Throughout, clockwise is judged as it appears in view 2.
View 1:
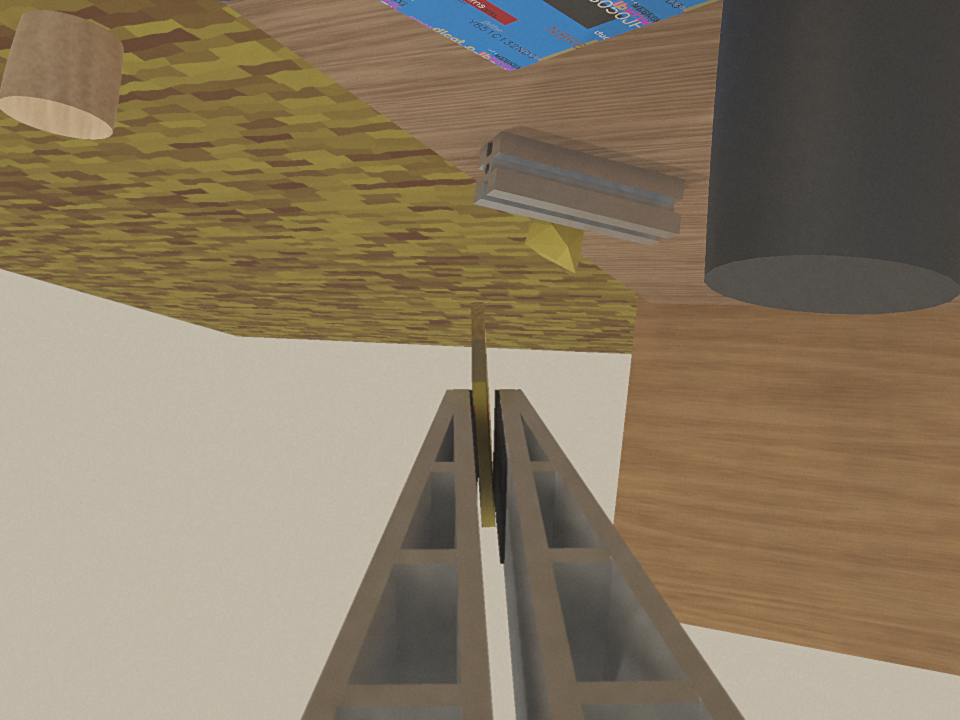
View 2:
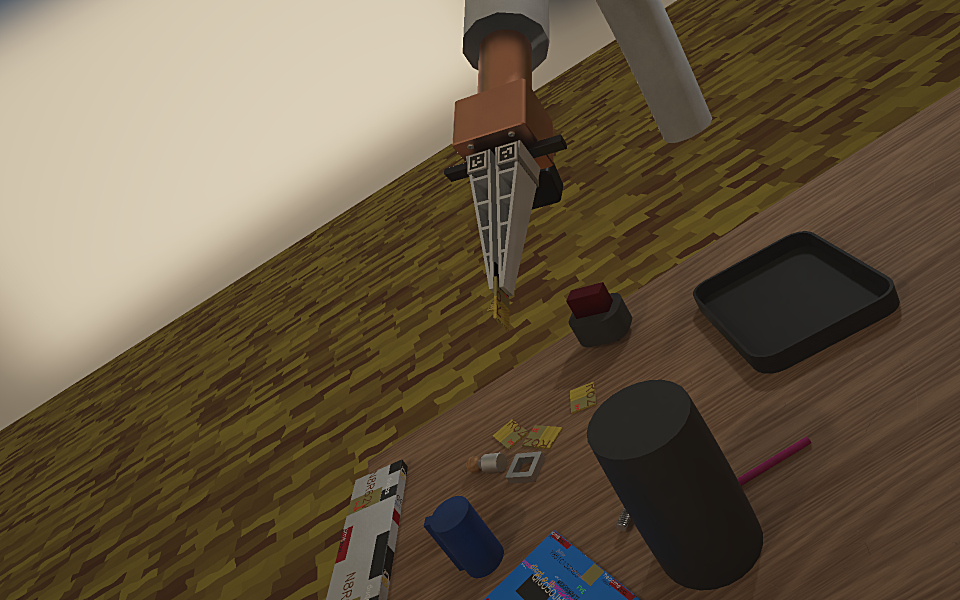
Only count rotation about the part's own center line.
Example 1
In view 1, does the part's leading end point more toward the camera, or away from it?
Away
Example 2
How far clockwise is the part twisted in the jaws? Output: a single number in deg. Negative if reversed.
4
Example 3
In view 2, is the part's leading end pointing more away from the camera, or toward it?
Toward
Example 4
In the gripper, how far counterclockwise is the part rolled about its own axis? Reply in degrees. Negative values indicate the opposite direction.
-4
